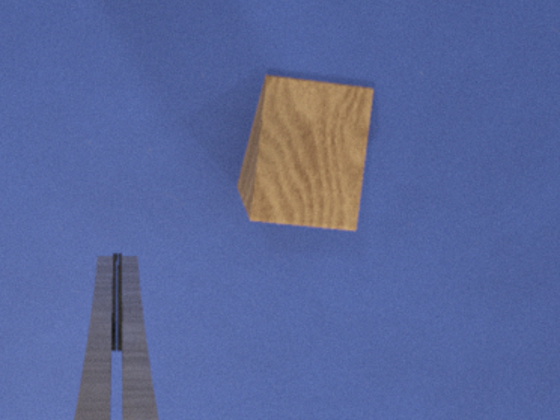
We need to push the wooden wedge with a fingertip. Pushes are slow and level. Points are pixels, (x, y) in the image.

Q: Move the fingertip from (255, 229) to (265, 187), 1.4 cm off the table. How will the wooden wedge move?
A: It slides, and turns clockwise by about 15° (seen from above).
